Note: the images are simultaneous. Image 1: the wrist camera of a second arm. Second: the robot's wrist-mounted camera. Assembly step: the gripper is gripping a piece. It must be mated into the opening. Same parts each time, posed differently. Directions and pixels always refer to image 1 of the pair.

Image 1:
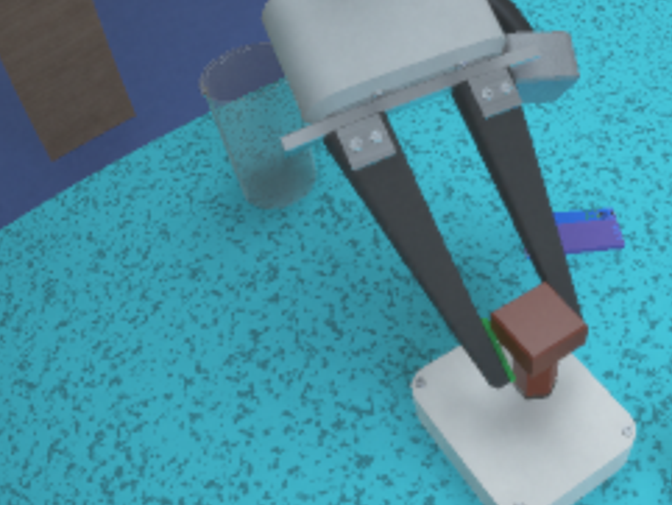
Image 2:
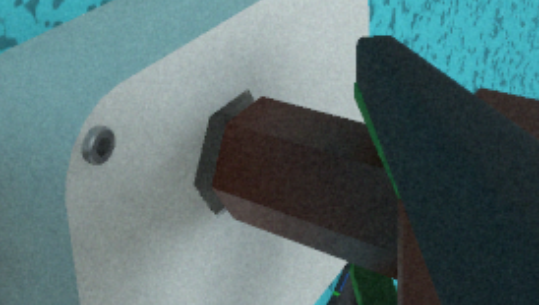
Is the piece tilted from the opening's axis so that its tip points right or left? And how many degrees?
0 deg
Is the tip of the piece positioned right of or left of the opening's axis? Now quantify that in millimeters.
Right, 0.2 mm
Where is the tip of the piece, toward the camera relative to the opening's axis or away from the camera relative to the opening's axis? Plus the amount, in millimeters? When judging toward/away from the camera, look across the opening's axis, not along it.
Toward, 0.1 mm
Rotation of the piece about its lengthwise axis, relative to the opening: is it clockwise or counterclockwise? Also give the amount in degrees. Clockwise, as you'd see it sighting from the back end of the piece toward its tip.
0 deg
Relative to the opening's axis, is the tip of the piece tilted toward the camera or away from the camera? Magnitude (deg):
0 deg

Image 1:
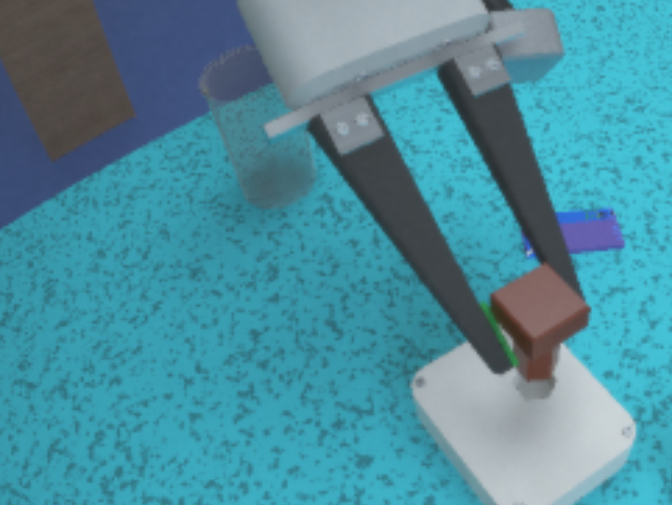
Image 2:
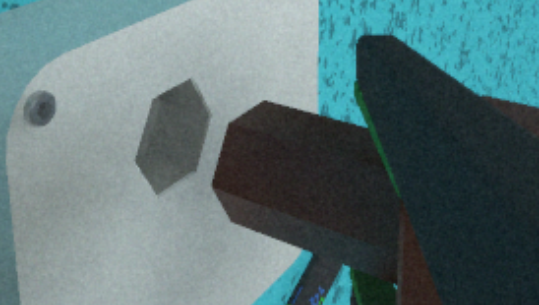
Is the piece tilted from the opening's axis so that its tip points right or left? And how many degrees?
0 deg
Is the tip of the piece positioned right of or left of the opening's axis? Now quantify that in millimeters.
0.0 mm
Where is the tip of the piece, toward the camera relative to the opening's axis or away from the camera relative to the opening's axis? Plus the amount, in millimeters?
0.0 mm
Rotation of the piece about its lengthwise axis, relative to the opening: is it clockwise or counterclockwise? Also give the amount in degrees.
0 deg
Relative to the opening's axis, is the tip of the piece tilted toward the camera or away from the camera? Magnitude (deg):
0 deg

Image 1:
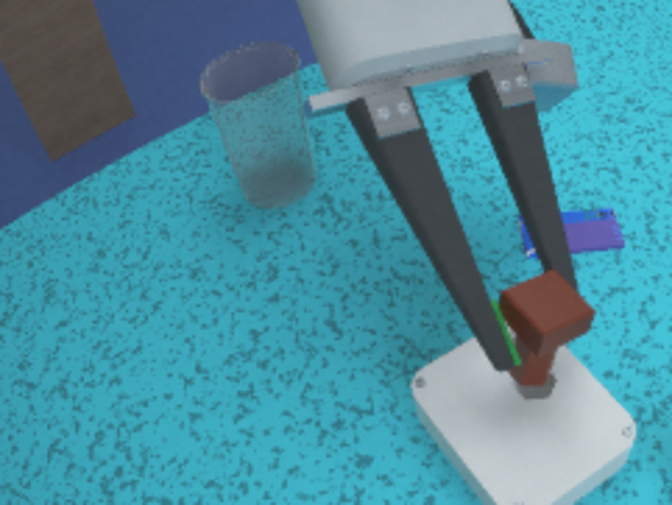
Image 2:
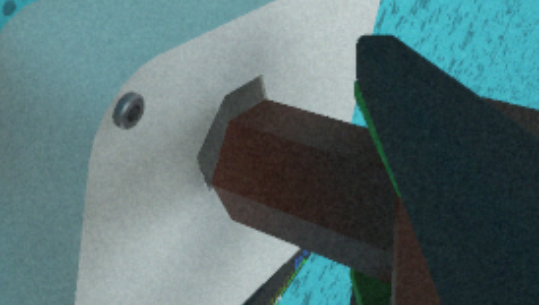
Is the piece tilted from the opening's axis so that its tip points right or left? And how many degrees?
Left, 8 deg
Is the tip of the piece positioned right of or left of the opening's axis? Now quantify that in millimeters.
Left, 2.5 mm
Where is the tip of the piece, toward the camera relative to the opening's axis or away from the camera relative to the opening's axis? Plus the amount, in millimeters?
Away, 1.5 mm
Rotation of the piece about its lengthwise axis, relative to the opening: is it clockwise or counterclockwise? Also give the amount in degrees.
0 deg
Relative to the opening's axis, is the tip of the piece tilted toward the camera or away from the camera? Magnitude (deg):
Toward, 8 deg

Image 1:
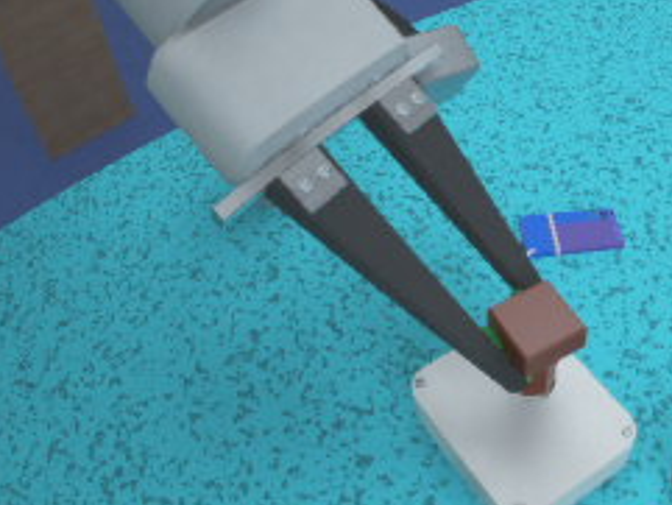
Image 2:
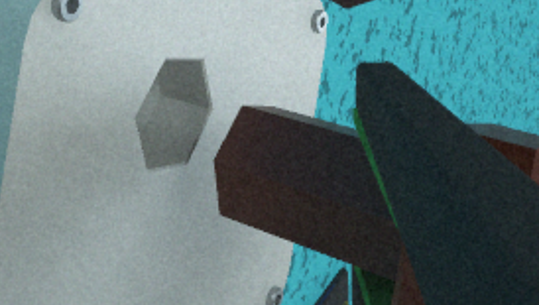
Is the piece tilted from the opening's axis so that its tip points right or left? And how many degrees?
0 deg
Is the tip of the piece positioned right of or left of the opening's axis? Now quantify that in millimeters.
Left, 0.9 mm
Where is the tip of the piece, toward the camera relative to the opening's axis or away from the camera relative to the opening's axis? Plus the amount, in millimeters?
Toward, 5.3 mm
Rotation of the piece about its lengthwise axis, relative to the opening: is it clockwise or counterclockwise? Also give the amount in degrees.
Clockwise, 4 deg
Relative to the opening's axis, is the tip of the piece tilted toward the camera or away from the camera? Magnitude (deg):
Away, 1 deg

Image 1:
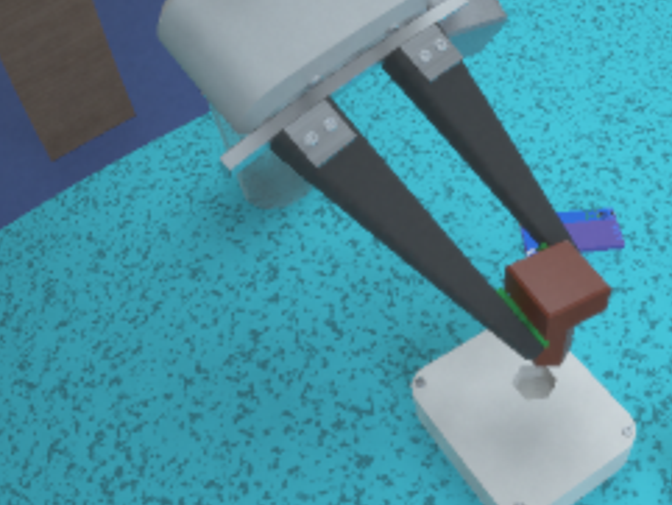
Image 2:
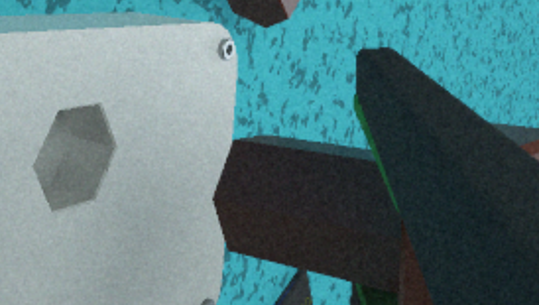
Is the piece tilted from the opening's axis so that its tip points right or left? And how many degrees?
Left, 3 deg
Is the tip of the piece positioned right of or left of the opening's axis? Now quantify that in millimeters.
Right, 3.6 mm
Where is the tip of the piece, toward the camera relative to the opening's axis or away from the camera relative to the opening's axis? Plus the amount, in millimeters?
Toward, 3.7 mm
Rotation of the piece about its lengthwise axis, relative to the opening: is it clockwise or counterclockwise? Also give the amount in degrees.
Clockwise, 4 deg
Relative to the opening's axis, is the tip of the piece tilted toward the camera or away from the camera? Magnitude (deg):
Toward, 2 deg
